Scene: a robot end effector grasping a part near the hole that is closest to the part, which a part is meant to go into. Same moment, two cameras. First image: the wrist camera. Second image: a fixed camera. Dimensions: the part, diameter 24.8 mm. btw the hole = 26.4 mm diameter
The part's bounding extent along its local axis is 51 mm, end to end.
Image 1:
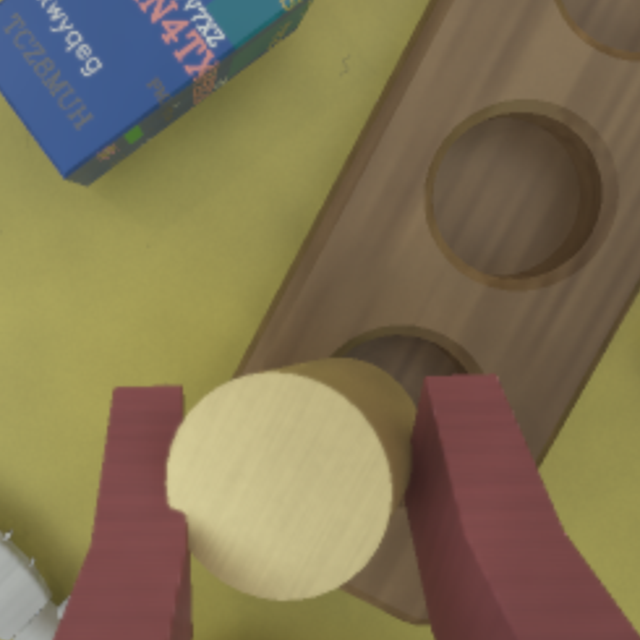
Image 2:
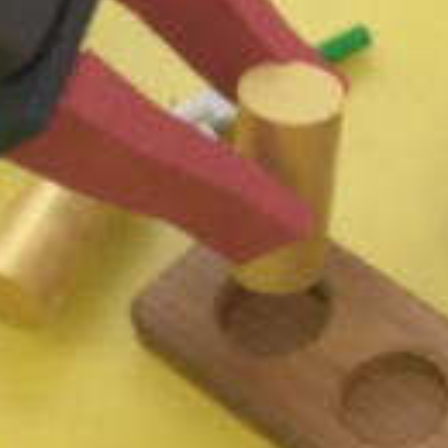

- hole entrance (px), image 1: (399, 417)
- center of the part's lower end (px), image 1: (340, 436)
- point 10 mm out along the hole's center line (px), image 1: (413, 430)
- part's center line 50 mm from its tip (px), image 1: (276, 484)
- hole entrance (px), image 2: (273, 307)
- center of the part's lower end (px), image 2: (275, 261)
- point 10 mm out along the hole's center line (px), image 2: (269, 283)
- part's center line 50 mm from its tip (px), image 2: (291, 96)
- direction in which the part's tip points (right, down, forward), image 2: [-0.14, 0.79, 0.59]
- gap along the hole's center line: 5 mm
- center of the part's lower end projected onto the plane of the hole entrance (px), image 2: (277, 272)
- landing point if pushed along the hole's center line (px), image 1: (335, 429)

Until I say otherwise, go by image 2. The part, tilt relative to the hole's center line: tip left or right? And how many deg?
left, 12.2 deg

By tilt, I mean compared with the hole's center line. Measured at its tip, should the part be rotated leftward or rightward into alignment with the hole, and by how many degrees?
Rightward, 12.2°

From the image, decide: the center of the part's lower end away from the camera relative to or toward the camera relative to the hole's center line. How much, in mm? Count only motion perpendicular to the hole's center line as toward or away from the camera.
away, 10 mm

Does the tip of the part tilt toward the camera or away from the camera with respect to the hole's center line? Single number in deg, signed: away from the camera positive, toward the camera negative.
-12.8

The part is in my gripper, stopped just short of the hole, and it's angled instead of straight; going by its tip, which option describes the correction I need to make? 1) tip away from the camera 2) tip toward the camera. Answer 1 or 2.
1

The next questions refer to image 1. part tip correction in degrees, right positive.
-16.6

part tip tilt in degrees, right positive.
16.6
